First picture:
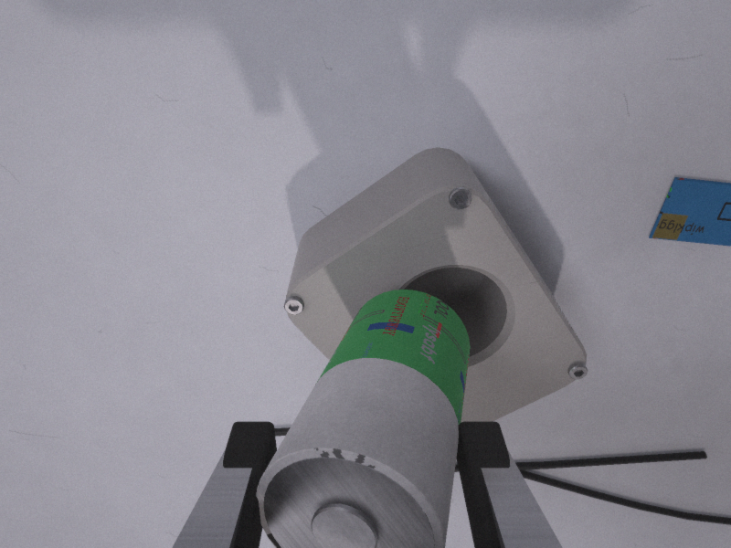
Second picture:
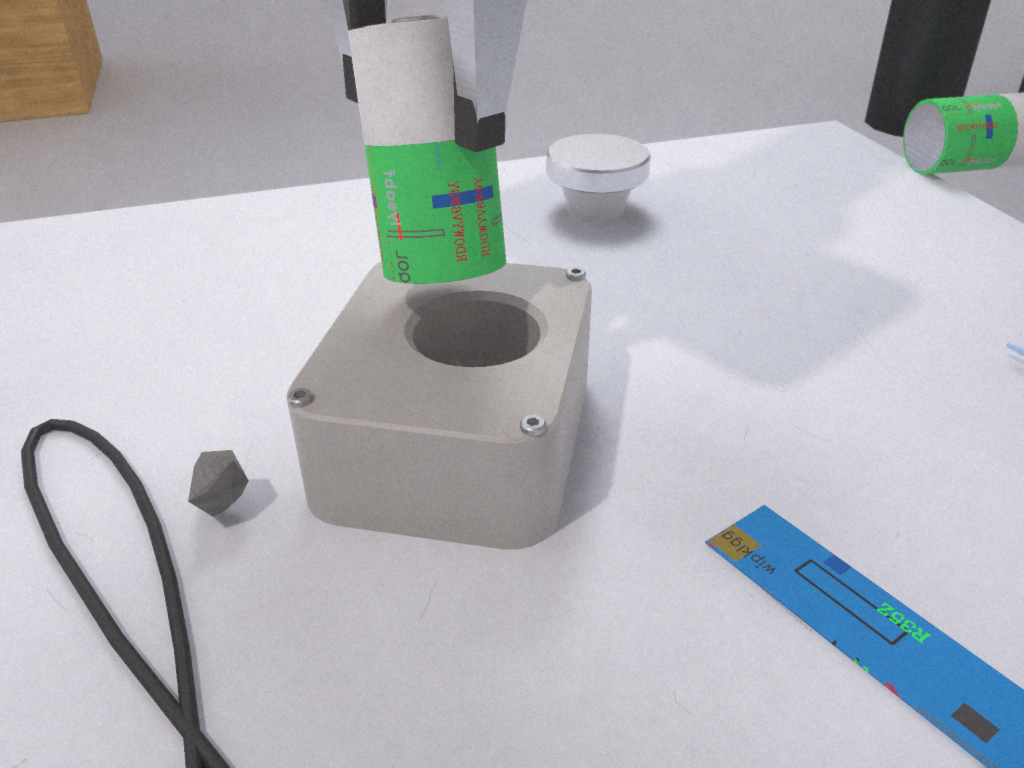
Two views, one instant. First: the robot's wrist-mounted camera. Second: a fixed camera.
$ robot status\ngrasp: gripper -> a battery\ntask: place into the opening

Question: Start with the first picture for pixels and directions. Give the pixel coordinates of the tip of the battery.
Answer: (408, 343)
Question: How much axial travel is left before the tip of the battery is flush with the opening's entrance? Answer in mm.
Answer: 11.7 mm
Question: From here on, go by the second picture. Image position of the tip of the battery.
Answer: (445, 269)
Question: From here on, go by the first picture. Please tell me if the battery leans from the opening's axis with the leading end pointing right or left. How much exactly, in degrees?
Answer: 12.8° right
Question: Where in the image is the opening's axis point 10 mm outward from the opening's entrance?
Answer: (455, 341)
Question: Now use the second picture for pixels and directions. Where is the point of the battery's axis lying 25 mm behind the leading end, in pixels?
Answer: (433, 173)
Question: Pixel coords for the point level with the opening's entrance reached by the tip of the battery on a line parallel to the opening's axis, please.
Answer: (447, 306)
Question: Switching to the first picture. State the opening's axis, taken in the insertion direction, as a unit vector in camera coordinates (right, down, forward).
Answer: [0.00, -0.50, 0.86]
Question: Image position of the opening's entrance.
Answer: (450, 320)
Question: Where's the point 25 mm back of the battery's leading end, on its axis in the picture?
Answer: (390, 398)
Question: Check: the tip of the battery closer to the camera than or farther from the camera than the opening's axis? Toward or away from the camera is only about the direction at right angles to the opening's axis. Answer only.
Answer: closer
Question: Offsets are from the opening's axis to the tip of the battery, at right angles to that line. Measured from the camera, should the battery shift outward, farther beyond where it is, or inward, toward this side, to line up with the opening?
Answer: Outward
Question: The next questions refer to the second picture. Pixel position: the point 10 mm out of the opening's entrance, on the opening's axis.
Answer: (475, 293)
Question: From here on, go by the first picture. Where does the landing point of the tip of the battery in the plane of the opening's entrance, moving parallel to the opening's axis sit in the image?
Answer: (405, 318)
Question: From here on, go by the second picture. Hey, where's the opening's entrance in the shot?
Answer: (476, 326)
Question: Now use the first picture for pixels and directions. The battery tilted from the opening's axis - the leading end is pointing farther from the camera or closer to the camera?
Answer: farther
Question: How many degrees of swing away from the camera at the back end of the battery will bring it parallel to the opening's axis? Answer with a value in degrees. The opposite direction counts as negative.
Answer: 9.9
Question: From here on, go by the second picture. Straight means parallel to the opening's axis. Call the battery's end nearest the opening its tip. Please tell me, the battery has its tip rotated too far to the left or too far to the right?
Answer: Too far to the right.
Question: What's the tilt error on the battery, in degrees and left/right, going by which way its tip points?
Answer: 3.8° right
